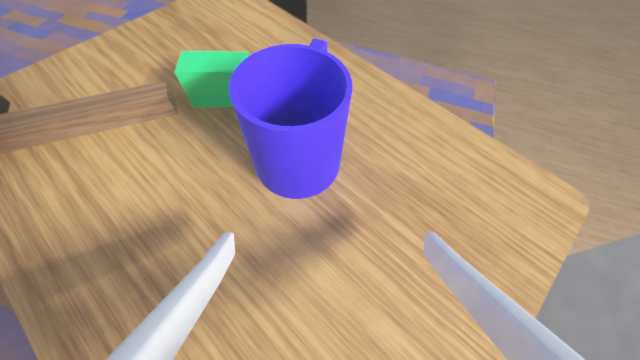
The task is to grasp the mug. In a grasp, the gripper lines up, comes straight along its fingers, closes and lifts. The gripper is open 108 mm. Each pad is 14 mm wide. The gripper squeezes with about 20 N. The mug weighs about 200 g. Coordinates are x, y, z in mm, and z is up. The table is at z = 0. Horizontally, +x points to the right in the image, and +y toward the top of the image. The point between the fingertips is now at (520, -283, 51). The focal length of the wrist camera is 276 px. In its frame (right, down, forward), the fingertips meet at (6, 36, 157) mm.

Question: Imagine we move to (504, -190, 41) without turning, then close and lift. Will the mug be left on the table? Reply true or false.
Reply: false
